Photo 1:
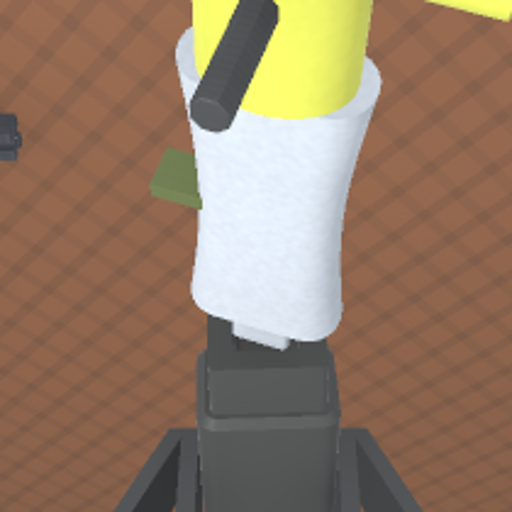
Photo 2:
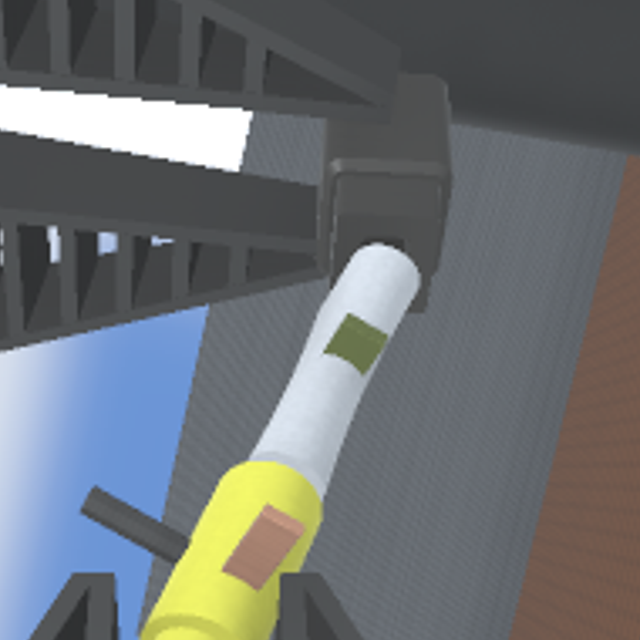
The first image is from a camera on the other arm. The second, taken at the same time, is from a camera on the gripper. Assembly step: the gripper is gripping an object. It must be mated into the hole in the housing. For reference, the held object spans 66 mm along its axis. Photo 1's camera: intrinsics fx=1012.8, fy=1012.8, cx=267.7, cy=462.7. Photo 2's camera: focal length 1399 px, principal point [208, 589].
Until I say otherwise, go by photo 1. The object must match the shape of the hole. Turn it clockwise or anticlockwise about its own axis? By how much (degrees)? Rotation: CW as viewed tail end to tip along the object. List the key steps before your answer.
Across its tip, its midline runs from [237, 319] to [292, 336]
Matched to the hole, that would run from [236, 328] to [293, 327]
So it's rolled about 20° clockwise
Answer: 20° anticlockwise
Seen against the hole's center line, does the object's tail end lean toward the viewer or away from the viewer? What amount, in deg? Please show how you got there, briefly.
If it were straight, the object would be seen about 50° from end-on
It's seen about 33° from end-on
Its tail end leans 50 - 33 = 17° toward the viewer, so its tip points away from the viewer
Answer: 17° toward
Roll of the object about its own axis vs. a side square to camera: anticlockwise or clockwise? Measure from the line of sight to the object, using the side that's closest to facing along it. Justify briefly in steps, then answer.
Across its tip, its midline runs from [237, 319] to [292, 336]
Square to the camera, that would run from [236, 326] to [293, 329]
So it's rolled about 16° clockwise
Answer: clockwise
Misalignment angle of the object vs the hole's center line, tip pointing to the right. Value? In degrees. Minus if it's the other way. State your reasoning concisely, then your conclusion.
Tip at [265, 328]
30 mm back along its center line: [275, 108]
If it were straight, that would be at [262, 36]
The difference has a component of 12.2 px to the right
At about 12.99 px/mm, that's 12.2 / 12.99 = 0.9 mm
Its tail end leans asin(0.9 / 30) = 2° that way, so its tip points to the left
Answer: -2
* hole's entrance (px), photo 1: [266, 334]
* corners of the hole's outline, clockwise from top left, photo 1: [233, 320], [297, 318], [300, 349], [234, 351]
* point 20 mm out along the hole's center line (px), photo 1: [265, 159]
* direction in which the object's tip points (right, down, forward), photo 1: [-0.03, 0.42, 0.90]
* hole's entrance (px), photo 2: [382, 265]
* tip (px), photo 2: [382, 269]
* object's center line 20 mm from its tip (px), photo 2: [319, 400]
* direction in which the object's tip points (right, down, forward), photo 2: [0.36, -0.74, 0.57]
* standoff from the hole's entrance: 0.9 mm
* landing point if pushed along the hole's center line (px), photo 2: [382, 263]
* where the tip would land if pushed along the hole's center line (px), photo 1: [265, 335]
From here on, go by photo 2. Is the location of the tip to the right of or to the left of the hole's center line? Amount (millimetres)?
0.1 mm left
